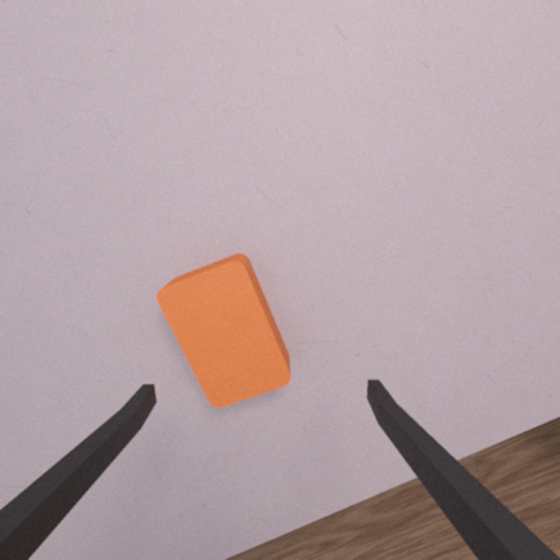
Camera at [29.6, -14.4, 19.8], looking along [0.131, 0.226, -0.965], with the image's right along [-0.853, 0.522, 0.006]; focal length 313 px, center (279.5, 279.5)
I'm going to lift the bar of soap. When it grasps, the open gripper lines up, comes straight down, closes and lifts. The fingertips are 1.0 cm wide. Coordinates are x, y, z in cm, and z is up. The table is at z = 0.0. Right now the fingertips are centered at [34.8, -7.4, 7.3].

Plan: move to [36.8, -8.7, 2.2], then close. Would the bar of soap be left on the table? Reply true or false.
false

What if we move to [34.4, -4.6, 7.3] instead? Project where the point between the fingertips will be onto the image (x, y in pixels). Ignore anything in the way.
[300, 430]

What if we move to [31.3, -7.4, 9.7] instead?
[337, 387]
